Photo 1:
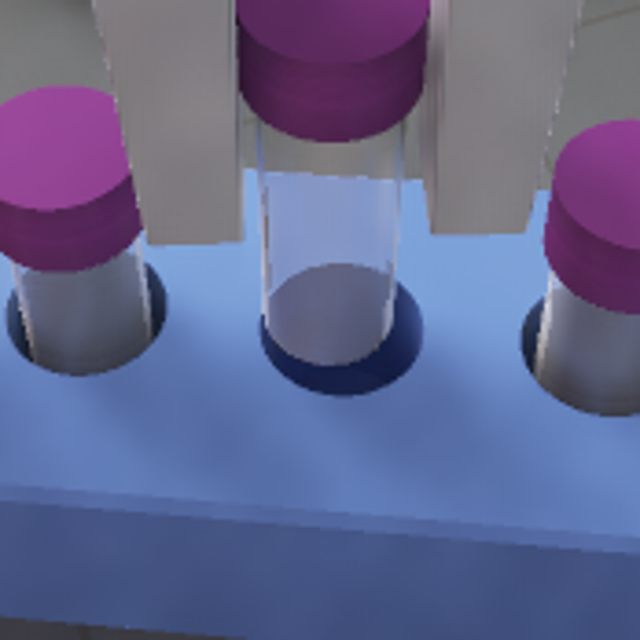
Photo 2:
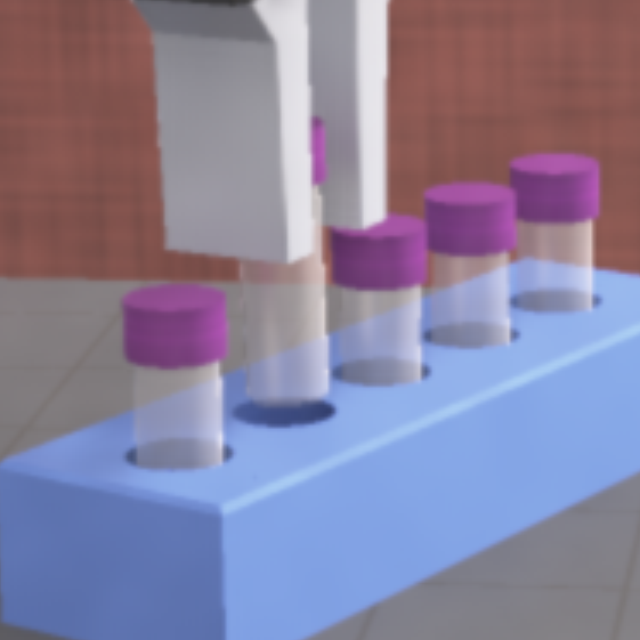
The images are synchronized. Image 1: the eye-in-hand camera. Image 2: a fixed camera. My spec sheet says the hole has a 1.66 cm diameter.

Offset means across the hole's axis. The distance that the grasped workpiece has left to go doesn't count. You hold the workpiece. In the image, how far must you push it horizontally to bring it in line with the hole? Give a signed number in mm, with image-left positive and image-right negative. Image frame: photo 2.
+1 mm
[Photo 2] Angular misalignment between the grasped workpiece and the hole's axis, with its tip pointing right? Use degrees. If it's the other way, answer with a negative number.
1
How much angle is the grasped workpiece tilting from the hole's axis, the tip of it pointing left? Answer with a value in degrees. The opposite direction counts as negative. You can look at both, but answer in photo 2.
-1
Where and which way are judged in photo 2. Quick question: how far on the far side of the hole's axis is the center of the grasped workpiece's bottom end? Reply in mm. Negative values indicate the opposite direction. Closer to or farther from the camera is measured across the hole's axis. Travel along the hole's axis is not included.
1
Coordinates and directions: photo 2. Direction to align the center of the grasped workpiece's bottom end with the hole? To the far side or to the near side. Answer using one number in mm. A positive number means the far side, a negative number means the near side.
-1
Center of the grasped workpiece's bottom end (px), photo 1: (328, 316)
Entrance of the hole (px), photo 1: (341, 327)
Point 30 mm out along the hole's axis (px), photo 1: (345, 122)
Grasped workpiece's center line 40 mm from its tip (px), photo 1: (331, 29)
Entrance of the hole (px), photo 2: (284, 411)
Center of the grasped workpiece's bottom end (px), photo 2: (288, 397)
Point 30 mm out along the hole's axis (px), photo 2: (279, 226)
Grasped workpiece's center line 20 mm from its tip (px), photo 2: (281, 274)
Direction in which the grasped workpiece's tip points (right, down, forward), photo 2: [0.03, 0.97, 0.25]
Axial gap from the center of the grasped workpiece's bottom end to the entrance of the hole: 2 mm
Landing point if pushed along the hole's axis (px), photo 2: (288, 409)
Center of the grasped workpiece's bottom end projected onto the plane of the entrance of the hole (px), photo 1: (328, 327)
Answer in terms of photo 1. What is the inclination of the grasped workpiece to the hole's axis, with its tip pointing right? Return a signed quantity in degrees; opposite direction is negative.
0
